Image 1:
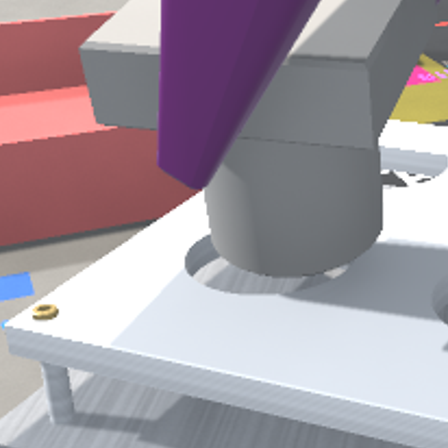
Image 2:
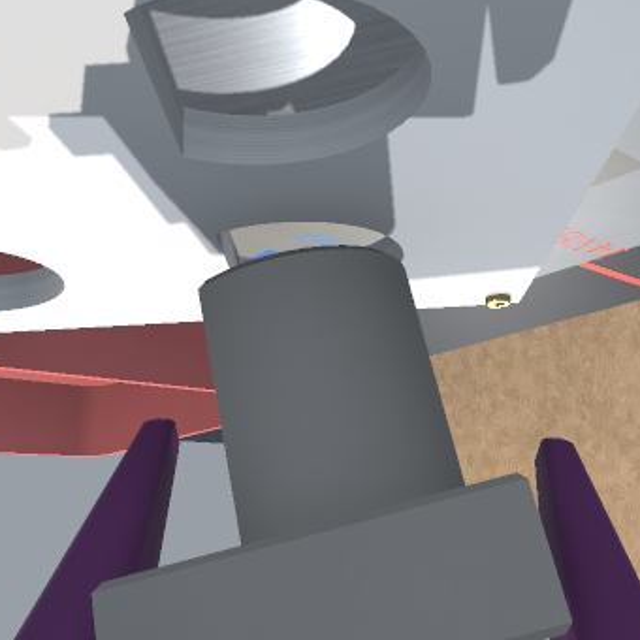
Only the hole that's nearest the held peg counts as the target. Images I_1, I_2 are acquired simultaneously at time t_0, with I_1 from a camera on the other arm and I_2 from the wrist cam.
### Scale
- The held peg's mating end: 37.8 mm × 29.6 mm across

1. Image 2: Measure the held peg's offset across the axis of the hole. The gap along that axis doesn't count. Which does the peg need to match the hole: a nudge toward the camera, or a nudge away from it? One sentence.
It needs a nudge away from the camera.

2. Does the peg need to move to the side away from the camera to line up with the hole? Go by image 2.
Yes

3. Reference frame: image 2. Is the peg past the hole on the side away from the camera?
No

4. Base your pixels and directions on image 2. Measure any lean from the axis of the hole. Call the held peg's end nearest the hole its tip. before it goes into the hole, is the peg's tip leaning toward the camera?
no

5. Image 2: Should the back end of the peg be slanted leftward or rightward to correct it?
It should be slanted leftward.

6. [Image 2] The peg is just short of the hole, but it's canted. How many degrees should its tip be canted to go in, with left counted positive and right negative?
-10°

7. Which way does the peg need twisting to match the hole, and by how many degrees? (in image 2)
Clockwise, 9°
